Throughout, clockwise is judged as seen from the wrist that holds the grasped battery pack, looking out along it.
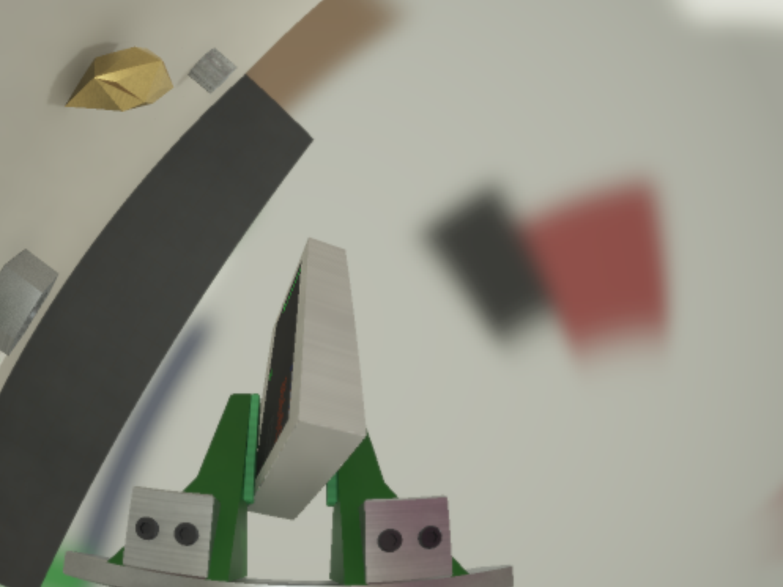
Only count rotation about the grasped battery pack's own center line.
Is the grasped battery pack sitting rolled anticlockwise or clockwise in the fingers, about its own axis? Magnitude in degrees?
Clockwise, 18 degrees

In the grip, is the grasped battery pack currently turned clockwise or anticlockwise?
Clockwise
